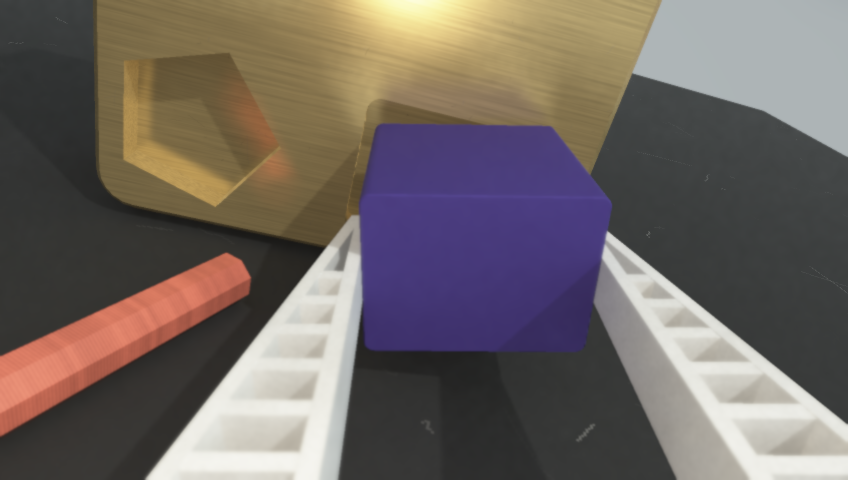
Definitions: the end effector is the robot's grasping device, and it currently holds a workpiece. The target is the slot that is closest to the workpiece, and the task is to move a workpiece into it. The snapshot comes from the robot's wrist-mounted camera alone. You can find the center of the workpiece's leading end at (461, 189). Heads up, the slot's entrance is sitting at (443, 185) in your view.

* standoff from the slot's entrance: 2.6 mm
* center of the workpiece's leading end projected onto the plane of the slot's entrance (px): (461, 185)

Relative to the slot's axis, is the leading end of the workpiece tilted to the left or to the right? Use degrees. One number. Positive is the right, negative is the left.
0

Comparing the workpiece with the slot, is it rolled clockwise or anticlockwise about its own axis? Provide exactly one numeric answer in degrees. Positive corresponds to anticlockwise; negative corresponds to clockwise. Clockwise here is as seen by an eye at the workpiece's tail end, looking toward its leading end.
13

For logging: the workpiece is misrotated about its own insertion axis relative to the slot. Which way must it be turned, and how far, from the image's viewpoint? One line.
clockwise 13 degrees
